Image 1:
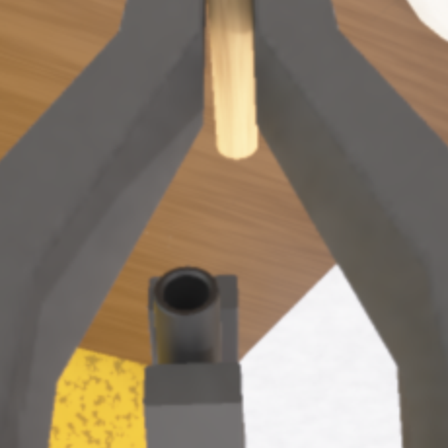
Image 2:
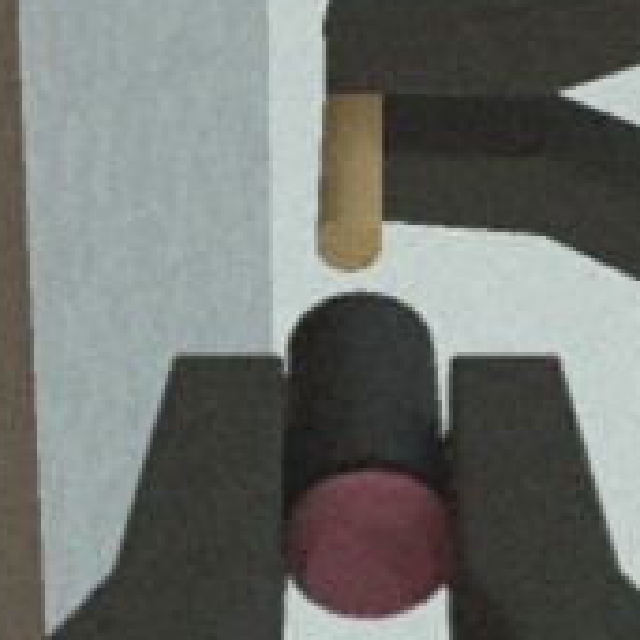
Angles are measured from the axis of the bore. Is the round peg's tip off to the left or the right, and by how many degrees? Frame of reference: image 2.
The left, 2°

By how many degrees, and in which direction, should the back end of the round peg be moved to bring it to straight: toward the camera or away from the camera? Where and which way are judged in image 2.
2°, away from the camera

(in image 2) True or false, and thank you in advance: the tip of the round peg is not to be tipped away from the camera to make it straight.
True

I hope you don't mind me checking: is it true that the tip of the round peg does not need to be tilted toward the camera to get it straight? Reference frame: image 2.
No

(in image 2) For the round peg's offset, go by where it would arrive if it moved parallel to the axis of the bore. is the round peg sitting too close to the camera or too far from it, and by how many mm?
too far from the camera, 10.2 mm

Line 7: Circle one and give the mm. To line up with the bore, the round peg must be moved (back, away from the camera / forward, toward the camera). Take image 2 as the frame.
Forward, toward the camera, 10.2 mm

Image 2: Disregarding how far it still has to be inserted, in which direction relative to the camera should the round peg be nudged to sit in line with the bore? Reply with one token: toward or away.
toward

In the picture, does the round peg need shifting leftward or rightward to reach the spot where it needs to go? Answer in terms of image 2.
It needs shifting rightward.
